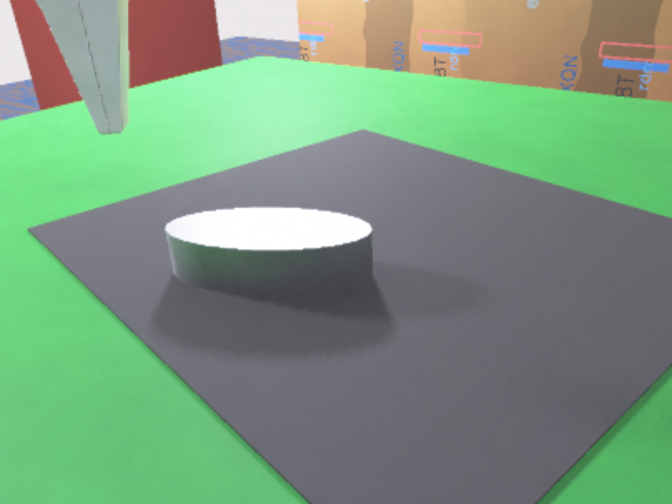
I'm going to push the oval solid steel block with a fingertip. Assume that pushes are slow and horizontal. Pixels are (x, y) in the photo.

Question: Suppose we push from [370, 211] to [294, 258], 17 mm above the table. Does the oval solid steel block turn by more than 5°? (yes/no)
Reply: yes

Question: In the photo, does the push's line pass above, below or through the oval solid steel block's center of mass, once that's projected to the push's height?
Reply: Below it

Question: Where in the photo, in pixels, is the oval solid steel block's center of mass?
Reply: [269, 249]
